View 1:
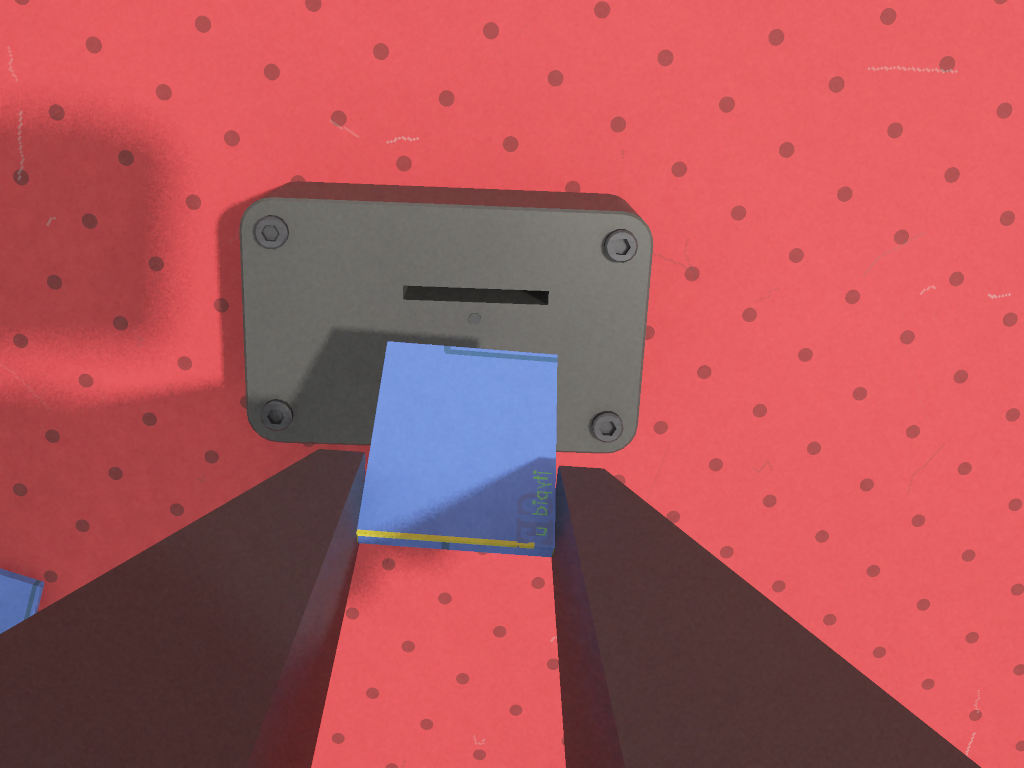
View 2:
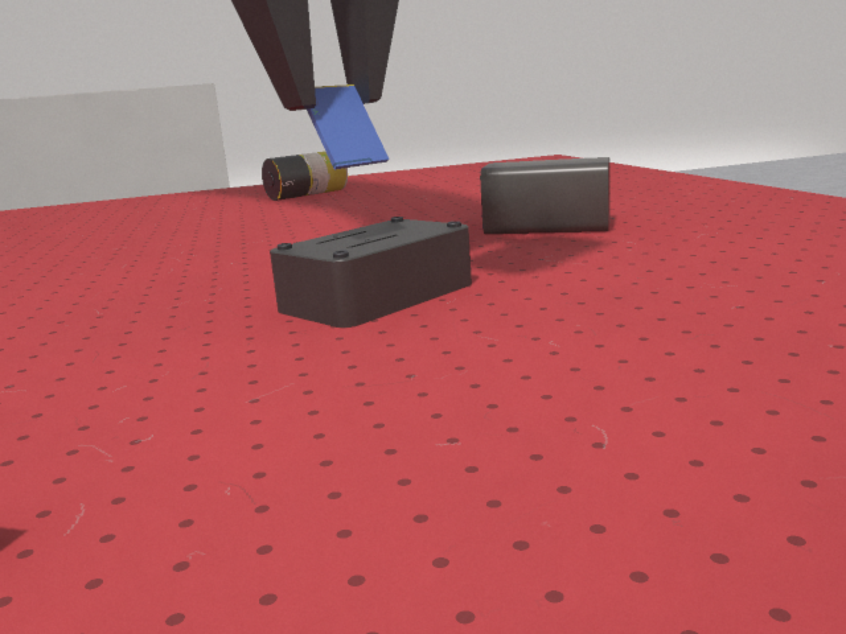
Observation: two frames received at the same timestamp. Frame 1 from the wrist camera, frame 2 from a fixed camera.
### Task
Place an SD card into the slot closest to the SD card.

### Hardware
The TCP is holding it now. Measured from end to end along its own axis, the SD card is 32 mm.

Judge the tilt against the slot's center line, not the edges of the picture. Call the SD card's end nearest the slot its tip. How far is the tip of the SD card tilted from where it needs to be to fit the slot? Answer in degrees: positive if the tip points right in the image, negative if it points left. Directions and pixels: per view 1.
+3°

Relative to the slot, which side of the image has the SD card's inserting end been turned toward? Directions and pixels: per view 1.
Right

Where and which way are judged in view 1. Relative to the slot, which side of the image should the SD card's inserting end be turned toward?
Left

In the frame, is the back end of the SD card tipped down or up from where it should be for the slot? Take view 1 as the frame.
down

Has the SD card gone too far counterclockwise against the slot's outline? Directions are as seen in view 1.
No

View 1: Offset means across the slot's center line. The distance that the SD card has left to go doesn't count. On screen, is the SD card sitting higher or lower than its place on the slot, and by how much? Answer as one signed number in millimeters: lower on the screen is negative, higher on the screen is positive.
-2.0 mm

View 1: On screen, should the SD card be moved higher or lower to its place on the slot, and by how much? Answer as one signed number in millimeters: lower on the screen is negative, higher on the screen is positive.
+2.0 mm

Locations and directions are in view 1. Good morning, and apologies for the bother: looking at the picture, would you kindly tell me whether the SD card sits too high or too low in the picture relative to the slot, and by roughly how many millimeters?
Too low, by 2.0 mm
